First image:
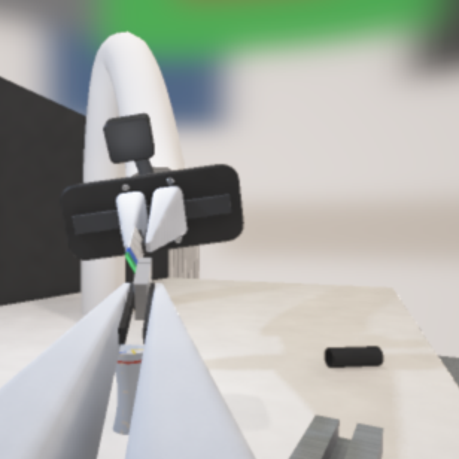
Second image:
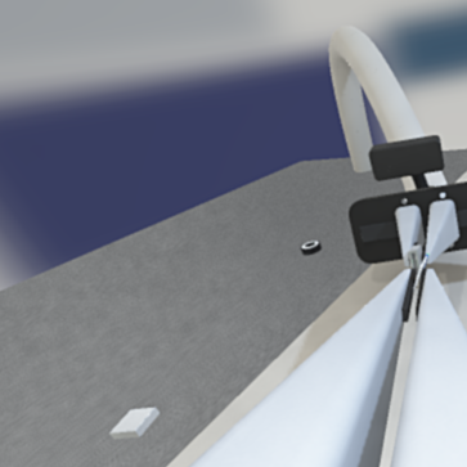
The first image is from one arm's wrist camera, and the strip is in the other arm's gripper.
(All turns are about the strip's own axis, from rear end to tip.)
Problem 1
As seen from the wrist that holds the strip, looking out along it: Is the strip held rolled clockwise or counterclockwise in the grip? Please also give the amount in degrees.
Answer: 19° clockwise
